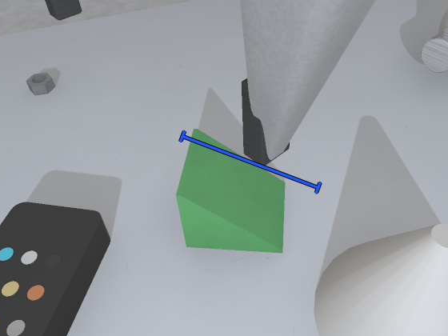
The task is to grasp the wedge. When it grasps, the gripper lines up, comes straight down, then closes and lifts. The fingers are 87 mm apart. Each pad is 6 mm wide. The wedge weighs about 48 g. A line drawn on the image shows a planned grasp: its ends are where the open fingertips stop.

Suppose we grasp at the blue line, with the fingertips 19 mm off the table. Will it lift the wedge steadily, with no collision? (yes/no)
no
